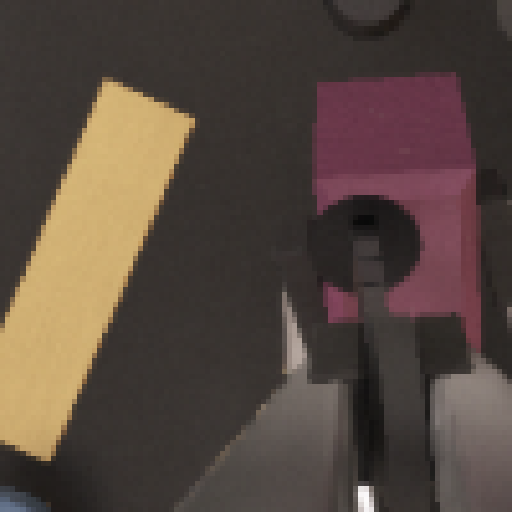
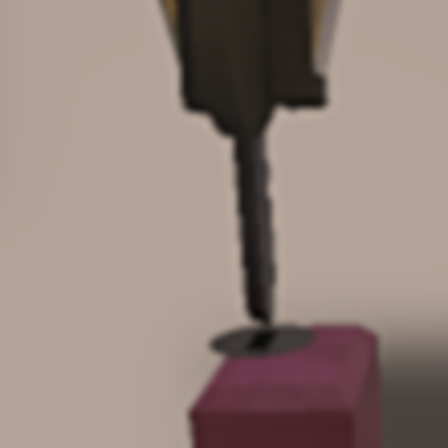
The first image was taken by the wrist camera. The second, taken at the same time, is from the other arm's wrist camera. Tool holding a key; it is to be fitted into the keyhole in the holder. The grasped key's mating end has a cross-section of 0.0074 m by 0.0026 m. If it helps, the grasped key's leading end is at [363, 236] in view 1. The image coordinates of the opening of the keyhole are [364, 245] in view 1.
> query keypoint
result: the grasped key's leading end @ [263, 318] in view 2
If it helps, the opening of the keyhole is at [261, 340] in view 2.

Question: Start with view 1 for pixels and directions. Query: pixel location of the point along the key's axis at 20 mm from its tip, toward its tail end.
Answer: [379, 344]
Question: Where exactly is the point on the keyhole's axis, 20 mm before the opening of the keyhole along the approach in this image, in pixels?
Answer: [368, 331]
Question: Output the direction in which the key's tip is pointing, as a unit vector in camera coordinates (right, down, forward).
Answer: [-0.05, -0.61, 0.79]
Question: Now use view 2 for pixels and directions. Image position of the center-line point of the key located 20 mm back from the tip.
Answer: [253, 161]
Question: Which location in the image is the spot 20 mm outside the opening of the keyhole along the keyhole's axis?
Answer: [246, 177]
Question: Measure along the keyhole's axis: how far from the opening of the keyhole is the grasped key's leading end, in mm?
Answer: 2 mm
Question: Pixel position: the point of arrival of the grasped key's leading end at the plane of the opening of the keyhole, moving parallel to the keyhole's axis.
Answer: [265, 334]
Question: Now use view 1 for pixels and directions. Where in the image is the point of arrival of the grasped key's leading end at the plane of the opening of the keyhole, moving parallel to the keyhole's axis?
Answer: [362, 228]
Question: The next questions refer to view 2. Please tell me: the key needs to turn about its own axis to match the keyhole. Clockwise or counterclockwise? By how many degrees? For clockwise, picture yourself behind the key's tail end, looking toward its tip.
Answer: Counterclockwise, 3°
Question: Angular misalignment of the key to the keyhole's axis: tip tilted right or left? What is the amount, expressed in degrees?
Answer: Left, 1°
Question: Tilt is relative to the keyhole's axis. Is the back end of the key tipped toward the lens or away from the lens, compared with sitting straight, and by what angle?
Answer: Toward the lens, 8°
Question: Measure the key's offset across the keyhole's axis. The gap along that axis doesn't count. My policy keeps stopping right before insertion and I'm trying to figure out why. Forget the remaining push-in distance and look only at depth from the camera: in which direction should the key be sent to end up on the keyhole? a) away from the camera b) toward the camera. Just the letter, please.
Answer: b
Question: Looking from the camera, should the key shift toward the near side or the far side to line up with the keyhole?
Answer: Near side
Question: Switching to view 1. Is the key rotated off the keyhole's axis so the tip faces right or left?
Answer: Left
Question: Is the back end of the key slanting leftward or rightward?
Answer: It slants rightward.
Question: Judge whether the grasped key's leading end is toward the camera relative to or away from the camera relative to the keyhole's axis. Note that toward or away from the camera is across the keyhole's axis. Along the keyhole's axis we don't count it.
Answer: Toward
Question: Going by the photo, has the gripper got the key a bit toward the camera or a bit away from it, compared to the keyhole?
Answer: A bit toward the camera, 2 mm.
